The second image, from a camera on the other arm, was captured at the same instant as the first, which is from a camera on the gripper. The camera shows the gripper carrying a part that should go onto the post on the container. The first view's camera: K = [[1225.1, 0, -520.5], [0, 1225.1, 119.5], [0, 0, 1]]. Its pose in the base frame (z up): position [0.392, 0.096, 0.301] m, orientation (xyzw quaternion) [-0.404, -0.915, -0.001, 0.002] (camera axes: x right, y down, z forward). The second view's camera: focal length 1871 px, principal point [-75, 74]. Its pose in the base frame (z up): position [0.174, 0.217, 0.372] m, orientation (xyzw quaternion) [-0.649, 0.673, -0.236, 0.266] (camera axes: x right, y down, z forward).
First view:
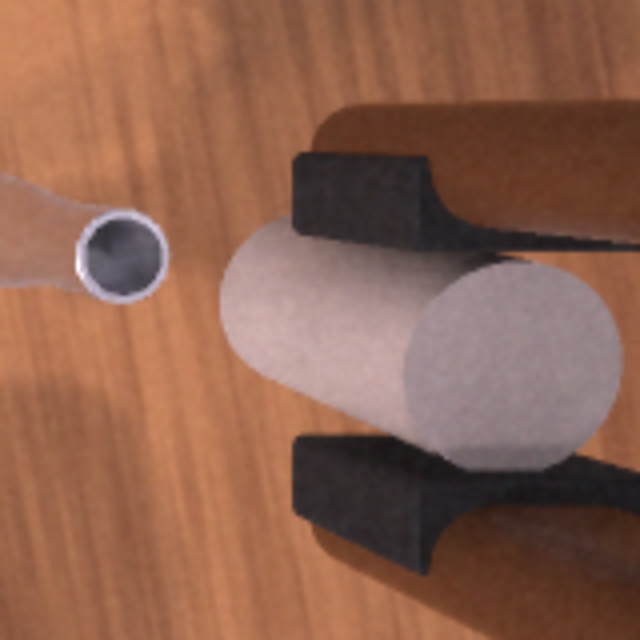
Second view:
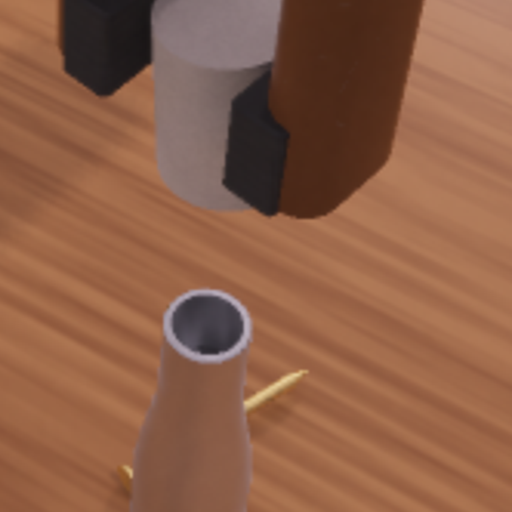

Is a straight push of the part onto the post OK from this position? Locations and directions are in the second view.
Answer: Not yet. Swing the part's rear end 4 deg right and 3 deg toward the camera, pivoting on its leading end. Shift the part 1 mm toward the camera. Then slide it straight on.
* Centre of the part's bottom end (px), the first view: [305, 297]
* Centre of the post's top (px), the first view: [123, 256]
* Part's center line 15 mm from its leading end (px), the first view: [403, 331]
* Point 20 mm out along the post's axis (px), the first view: [203, 273]
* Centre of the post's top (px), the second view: [207, 324]
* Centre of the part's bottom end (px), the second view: [227, 159]
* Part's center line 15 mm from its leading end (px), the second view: [228, 86]
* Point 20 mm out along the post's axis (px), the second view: [215, 250]
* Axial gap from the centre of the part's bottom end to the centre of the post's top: 41 mm
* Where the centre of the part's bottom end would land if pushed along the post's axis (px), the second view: [210, 320]
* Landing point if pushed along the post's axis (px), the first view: [118, 257]
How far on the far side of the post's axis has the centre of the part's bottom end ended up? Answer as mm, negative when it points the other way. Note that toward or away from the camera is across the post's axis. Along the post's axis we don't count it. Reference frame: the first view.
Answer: -1
